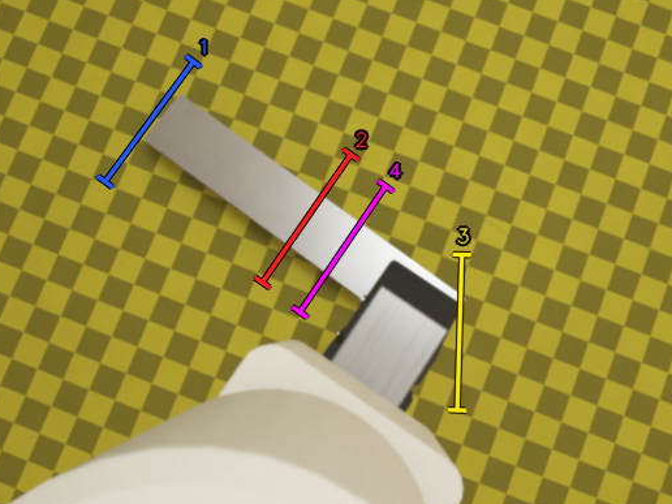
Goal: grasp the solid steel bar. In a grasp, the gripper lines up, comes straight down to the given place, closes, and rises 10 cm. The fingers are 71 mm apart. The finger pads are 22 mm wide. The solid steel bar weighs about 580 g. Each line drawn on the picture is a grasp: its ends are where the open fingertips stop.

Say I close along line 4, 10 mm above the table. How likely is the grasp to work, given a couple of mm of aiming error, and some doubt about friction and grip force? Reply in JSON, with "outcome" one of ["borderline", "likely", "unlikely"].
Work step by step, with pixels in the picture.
Open fingertips: (299, 312) and (385, 186)
Way in: clear.
The fingers overlap it by 7 mm from their tips.
Width at the pads: 27 mm
Once gripped, the pads press on it head-on.
Weight: about 580 g
Center of mass: (303, 220), 23 mm horizontally from the middle of where it's gripped
The pads can hold that.
Answer: {"outcome": "likely"}
